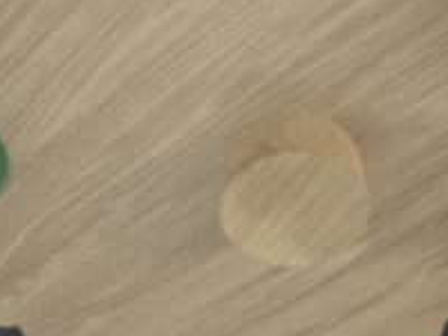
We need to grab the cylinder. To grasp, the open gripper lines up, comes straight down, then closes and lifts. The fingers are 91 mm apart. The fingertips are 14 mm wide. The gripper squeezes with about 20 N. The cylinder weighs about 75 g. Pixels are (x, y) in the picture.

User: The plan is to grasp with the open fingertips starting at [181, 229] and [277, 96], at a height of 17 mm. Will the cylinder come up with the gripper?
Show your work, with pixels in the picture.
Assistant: Way in: clear.
The fingers overlap it by 16 mm from their tips.
They meet a corner or a slope.
That's too steep for friction to hold.
Answer: No.
